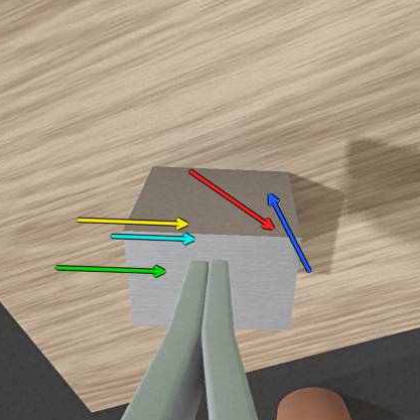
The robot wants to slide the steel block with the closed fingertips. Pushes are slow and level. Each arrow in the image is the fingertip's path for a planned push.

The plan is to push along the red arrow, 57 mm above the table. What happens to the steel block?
It slides, and turns clockwise by about 20° (seen from above).

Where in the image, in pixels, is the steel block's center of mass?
(216, 242)
